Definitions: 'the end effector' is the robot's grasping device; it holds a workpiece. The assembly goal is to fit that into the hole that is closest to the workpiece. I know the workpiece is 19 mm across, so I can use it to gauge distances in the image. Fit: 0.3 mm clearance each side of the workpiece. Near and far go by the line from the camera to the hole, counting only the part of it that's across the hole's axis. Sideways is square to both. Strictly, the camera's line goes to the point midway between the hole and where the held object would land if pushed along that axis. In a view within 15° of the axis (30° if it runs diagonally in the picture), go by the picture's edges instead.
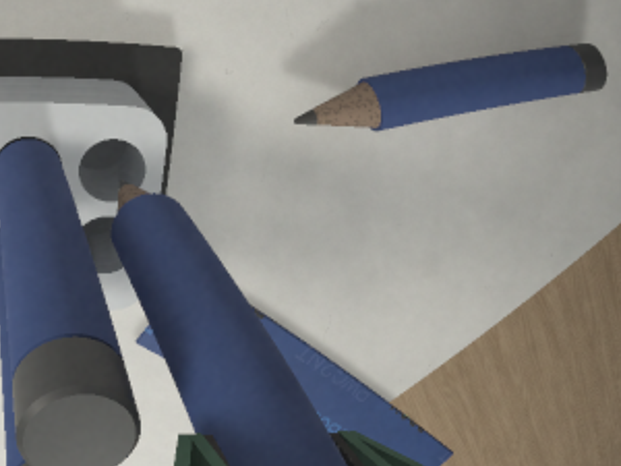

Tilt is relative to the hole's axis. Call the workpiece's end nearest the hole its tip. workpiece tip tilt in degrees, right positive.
-2.0
